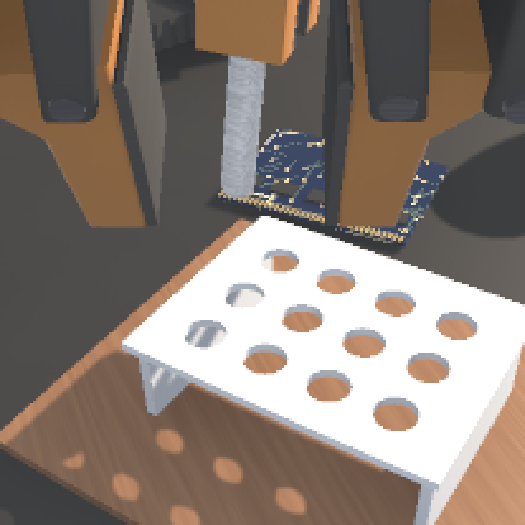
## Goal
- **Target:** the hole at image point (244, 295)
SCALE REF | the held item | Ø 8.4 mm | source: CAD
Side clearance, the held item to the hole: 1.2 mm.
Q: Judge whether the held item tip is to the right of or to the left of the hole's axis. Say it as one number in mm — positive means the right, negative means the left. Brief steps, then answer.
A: Leading end at (236, 195), hole at (244, 295)
Gap along the axis ≈ 25.3 mm
Pushed straight in, it lands at (239, 275)
Its miss has a component of 3.6 px to the left
Scale that way ≈ 3.8 px/mm
Offset = 3.6 / 3.8 = 0.9 mm
Final answer: -0.9
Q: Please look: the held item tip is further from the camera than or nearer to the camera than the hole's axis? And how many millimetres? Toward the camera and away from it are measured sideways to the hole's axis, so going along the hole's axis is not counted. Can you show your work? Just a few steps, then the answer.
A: Leading end at (236, 195), hole at (244, 295)
Gap along the axis ≈ 25.3 mm
Pushed straight in, it lands at (239, 275)
Its miss has a component of 19.9 px further from the camera
Scale that way ≈ 2.37 px/mm
Offset = 19.9 / 2.37 = 8.4 mm
Final answer: further, 8.4 mm
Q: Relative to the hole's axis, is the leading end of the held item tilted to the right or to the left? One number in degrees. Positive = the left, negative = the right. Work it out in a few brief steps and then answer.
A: Leading end at (236, 195)
30 mm back along its center line: (245, 87)
If it were straight, that would be at (232, 87)
The difference has a component of 13.2 px to the right
At about 4.3 px/mm, that's 13.2 / 4.3 = 3.1 mm
Its rear end leans asin(3.1 / 30) = 6° that way, so its leading end points to the left
Final answer: 6
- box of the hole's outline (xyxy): [223, 282, 264, 308]
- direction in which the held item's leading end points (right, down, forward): [-0.08, 0.80, 0.60]
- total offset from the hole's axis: 8.5 mm
